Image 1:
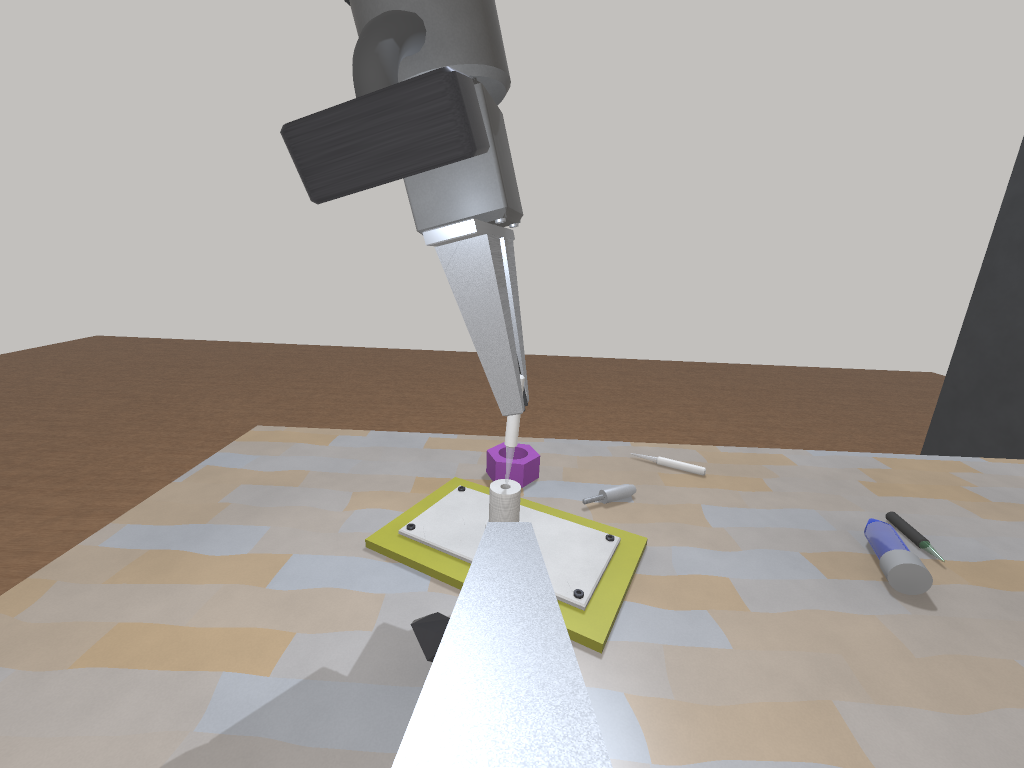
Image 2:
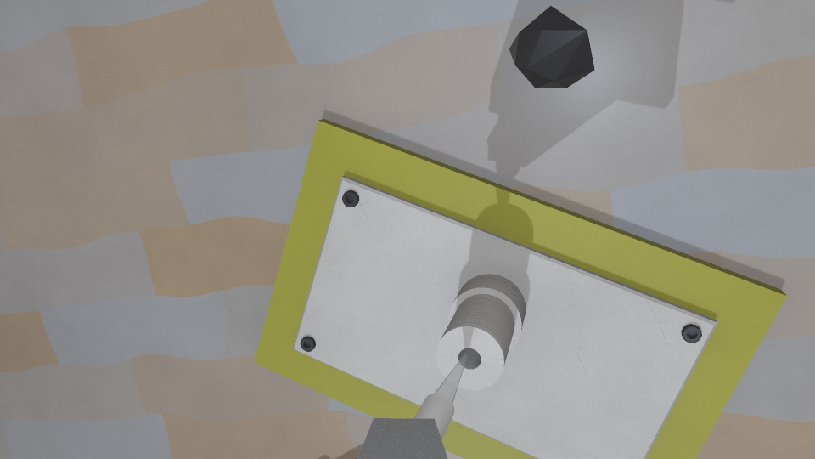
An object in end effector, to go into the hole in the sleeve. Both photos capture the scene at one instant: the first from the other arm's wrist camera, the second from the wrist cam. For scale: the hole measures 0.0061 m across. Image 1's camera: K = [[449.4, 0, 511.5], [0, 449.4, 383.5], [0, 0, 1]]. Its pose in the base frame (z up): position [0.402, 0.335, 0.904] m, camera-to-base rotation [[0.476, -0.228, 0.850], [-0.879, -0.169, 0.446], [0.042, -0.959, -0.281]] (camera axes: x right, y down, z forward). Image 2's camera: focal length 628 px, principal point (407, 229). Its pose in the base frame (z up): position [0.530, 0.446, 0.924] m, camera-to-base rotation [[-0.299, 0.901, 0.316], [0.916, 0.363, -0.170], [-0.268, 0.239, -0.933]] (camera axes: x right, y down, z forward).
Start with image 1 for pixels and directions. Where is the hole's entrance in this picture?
(505, 486)
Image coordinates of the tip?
(506, 485)
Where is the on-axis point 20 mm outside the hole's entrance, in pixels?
(506, 454)
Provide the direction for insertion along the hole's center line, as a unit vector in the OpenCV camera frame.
[-0.04, 0.96, 0.28]
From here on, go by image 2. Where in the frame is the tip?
(465, 356)
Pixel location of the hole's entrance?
(469, 358)
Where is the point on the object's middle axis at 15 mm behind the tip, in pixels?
(450, 385)
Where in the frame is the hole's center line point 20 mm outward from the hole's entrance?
(454, 395)
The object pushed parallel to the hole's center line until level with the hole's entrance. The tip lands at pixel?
(466, 353)
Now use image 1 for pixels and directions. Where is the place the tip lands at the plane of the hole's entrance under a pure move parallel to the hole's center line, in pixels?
(506, 487)
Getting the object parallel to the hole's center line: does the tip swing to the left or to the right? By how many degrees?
3° right
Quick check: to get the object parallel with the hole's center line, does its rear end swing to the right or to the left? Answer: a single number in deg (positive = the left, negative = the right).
3
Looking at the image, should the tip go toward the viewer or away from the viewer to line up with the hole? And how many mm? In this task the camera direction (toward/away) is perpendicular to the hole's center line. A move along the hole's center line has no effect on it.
1.6 mm away
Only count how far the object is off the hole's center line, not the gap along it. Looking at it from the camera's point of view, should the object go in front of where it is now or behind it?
behind
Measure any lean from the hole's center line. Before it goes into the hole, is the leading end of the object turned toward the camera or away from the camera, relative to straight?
toward
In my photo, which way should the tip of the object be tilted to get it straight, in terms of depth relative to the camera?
Away from the camera
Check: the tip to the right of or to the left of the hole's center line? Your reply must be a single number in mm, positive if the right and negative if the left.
0.6
